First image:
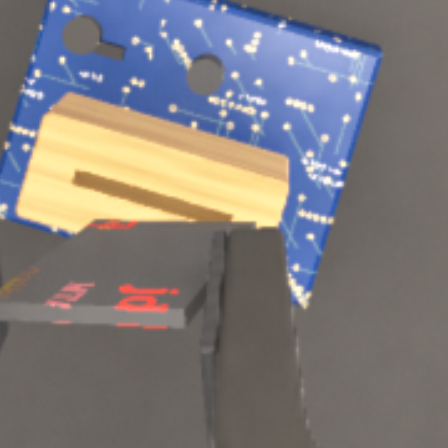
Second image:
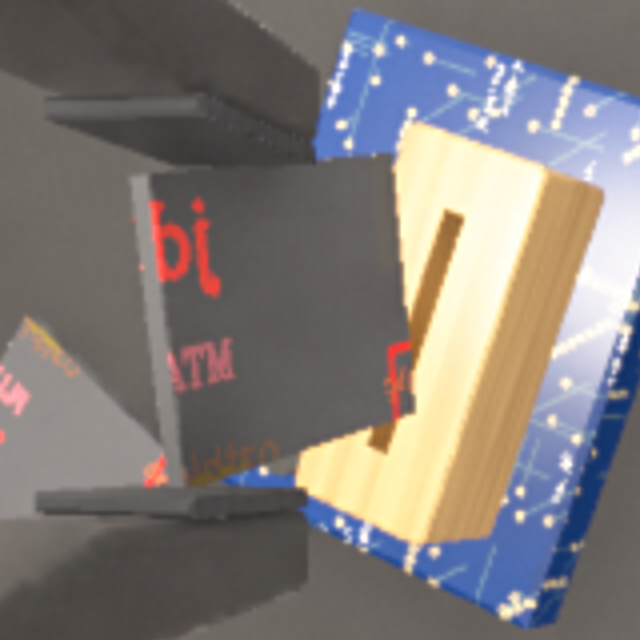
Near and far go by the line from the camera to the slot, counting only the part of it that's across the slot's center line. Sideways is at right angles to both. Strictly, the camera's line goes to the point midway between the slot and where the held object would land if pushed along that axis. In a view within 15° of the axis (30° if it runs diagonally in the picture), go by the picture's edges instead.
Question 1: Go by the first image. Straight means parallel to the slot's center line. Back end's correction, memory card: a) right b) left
a
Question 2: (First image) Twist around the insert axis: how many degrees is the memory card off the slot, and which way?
19.5°, counterclockwise
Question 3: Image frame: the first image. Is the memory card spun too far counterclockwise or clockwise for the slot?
Counterclockwise
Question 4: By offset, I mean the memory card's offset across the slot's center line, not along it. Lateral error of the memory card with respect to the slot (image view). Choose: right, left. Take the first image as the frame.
Right
